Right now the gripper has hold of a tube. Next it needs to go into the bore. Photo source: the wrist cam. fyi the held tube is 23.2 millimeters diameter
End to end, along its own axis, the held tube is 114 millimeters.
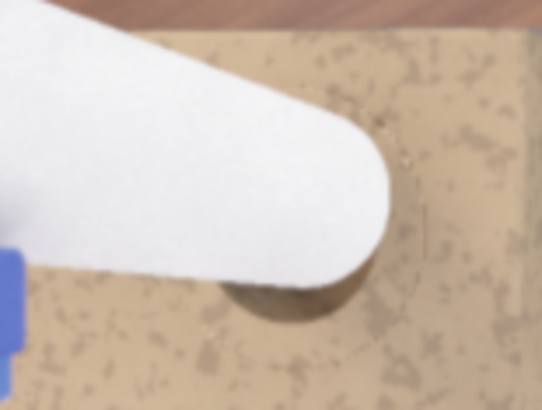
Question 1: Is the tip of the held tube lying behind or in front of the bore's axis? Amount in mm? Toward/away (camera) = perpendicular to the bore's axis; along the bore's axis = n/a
8 mm in front

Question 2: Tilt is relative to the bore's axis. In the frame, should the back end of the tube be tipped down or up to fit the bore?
down
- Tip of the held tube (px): x=305, y=198
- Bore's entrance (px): x=288, y=227
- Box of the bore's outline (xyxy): [200, 131, 379, 324]
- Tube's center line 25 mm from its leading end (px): x=228, y=180
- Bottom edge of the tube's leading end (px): x=312, y=286
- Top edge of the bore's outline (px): x=276, y=132
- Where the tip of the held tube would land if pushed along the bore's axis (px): x=335, y=195
